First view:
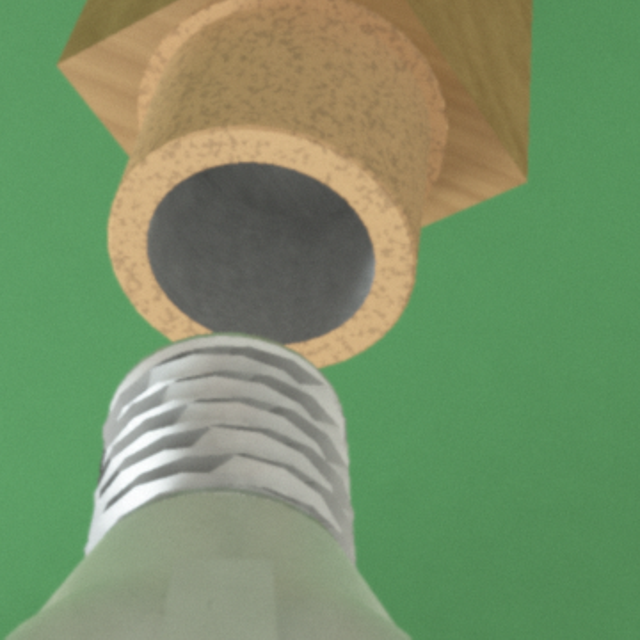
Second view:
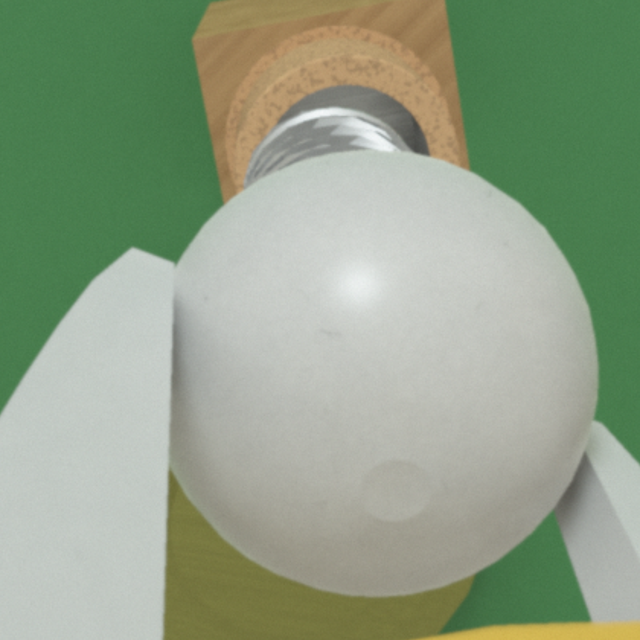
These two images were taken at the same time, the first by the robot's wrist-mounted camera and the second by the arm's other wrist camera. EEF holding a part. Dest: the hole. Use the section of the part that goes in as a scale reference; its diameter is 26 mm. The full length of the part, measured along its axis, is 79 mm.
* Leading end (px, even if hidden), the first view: (226, 425)
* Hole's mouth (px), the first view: (260, 257)
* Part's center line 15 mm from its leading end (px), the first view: (222, 520)
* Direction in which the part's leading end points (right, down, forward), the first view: [0.01, -0.50, 0.87]
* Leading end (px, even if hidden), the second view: (330, 189)
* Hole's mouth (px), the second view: (346, 168)
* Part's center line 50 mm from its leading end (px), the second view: (364, 347)
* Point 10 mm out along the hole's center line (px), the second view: (350, 181)
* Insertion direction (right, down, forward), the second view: [0.04, -0.27, 0.96]
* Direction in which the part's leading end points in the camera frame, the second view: [0.00, -0.43, 0.91]
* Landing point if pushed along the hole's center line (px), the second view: (324, 159)
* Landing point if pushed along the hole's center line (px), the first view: (259, 283)

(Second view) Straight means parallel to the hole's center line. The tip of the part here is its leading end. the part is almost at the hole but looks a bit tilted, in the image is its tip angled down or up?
its tip is angled up.

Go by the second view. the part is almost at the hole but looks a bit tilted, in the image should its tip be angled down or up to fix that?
its tip should be angled down.

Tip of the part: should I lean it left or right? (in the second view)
Right.

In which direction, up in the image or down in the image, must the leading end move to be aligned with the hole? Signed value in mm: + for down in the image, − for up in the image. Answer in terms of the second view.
1.5

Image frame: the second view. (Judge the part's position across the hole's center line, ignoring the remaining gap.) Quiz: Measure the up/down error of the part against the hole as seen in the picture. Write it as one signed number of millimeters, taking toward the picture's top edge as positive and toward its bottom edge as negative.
+1.5 mm

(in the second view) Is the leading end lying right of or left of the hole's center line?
Left

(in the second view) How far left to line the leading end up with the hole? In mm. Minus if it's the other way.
-3.6

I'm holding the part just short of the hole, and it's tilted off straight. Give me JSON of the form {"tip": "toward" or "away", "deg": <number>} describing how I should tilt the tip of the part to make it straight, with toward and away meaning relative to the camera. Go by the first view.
{"tip": "toward", "deg": 6.9}

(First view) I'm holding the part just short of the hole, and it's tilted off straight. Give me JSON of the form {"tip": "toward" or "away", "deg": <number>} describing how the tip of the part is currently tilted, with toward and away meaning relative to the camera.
{"tip": "away", "deg": 6.9}
